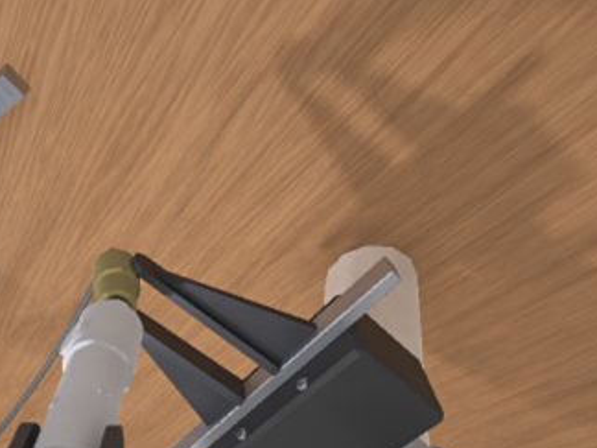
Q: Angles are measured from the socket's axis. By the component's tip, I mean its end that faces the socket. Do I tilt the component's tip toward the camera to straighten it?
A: Yes.
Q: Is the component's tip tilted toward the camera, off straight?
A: No.
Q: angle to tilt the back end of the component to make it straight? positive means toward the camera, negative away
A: -6°
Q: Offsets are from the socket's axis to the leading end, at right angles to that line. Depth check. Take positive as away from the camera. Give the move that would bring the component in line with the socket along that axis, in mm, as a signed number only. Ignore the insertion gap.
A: +3
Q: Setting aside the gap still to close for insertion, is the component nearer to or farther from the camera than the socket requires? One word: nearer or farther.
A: nearer
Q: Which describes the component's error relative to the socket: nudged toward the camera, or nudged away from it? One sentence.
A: It's nudged toward the camera.
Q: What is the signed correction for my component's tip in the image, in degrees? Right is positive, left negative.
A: -9°
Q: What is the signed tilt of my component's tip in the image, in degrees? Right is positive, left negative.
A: 9°
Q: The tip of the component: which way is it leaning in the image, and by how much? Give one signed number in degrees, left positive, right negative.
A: -9°
